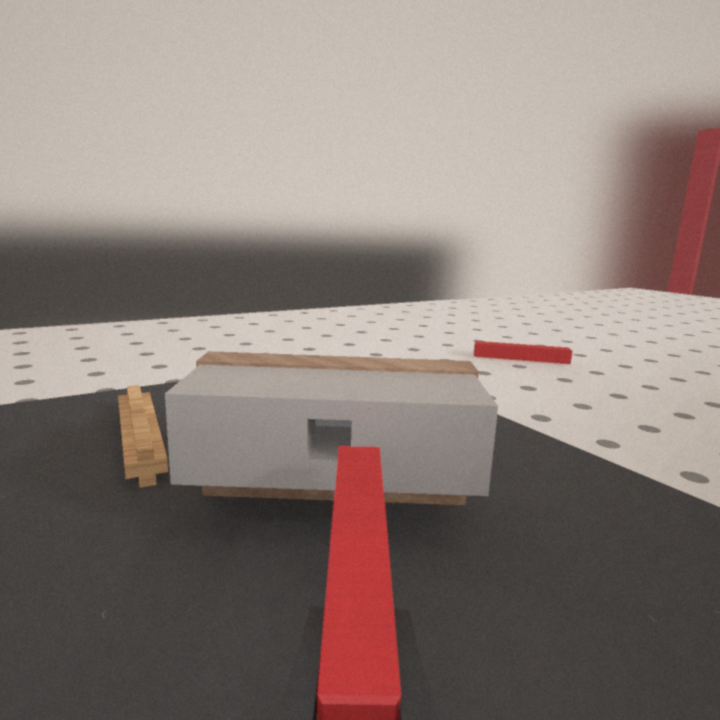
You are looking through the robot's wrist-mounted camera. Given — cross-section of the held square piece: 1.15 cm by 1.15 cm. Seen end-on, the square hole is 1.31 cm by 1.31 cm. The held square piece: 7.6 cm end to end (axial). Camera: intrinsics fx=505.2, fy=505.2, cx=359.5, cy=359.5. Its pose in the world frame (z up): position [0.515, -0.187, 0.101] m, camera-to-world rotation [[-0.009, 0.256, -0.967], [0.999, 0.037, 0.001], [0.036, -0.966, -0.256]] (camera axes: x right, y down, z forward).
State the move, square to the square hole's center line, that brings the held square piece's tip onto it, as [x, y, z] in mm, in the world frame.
[0.0, -9.1, 3.1]

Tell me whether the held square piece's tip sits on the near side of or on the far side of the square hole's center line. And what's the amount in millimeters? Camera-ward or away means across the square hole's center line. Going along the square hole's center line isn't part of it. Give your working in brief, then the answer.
Leading end at (358, 463), square hole at (329, 440)
Gap along the axis ≈ 8.5 mm
Pushed straight in, it lands at (359, 450)
Its miss has a component of 7.9 px to the far side
Scale that way ≈ 3.08 px/mm
Offset = 7.9 / 3.08 = 2.6 mm
Answer: Far side, 2.6 mm

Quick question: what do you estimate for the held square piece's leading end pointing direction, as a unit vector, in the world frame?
[-1.00, -0.01, 0.04]

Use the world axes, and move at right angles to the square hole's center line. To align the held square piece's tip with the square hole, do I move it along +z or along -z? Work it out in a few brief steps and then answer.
Move right ≈ -9.2 mm, along [0.00, 1.00, -0.06]
Move to the far side ≈ -2.6 mm, along [0.00, -0.06, -1.00]
z: -9.2 × -0.06 + -2.6 × -1.0 = 3.2 mm
Answer: +z

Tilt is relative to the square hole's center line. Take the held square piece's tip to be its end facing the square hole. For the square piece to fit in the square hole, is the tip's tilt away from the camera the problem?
No

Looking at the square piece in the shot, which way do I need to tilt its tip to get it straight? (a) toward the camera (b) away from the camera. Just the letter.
b

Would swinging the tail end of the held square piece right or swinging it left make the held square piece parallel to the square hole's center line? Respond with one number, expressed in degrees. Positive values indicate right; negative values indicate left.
-1

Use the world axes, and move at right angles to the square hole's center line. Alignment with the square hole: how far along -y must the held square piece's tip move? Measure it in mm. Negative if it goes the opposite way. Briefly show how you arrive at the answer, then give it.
Move right ≈ -9.2 mm, along [0.00, 1.00, -0.06]
Move to the far side ≈ -2.6 mm, along [0.00, -0.06, -1.00]
y: -9.2 × 1.0 + -2.6 × -0.06 = -9.0 mm
Answer: 9.0
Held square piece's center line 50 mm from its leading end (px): (358, 593)
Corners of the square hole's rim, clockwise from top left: (307, 418), (351, 420), (350, 460), (307, 459)
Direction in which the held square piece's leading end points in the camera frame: [0.00, -0.29, 0.96]
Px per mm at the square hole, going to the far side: 3.1
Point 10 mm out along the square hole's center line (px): (326, 454)
